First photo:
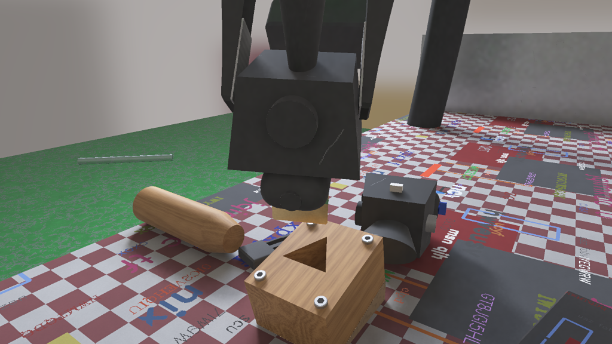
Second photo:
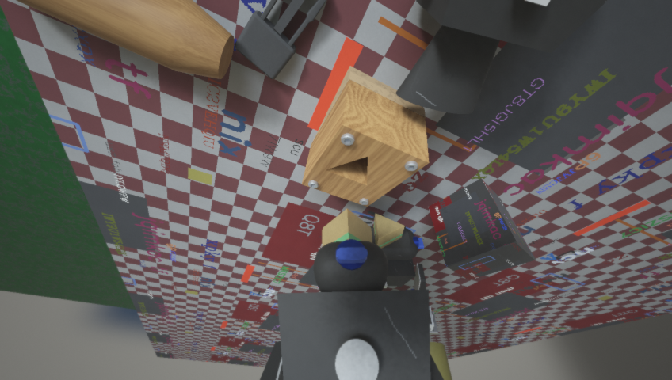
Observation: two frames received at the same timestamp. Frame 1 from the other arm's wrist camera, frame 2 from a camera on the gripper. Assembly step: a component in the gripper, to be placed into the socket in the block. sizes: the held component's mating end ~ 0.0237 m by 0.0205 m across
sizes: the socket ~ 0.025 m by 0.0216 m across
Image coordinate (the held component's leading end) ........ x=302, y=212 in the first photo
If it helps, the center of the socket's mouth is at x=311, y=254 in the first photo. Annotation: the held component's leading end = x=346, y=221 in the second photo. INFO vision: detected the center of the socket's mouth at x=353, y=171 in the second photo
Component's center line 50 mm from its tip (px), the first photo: x=302, y=105
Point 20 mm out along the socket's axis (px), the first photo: x=305, y=221
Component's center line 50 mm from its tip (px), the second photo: x=352, y=351
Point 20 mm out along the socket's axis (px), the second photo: x=349, y=206
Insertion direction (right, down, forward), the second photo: [0.13, -0.85, 0.51]
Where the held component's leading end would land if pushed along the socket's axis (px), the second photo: x=352, y=174
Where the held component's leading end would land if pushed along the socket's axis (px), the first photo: x=309, y=257

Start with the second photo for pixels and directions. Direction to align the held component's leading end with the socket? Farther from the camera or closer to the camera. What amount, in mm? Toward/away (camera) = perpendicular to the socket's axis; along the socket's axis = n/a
Closer, 2.4 mm

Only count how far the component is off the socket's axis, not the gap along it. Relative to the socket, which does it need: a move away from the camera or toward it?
toward

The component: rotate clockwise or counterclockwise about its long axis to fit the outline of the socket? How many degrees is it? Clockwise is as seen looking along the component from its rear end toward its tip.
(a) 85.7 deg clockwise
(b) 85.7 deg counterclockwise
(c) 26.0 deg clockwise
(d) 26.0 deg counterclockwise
c

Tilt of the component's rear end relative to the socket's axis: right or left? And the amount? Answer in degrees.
Right, 8.4 deg

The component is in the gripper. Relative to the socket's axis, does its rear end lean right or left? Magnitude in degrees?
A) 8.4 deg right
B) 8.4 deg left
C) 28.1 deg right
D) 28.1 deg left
A

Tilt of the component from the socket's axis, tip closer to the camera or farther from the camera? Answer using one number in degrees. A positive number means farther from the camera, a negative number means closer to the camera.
+0.6

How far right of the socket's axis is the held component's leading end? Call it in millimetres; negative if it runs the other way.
-0.4
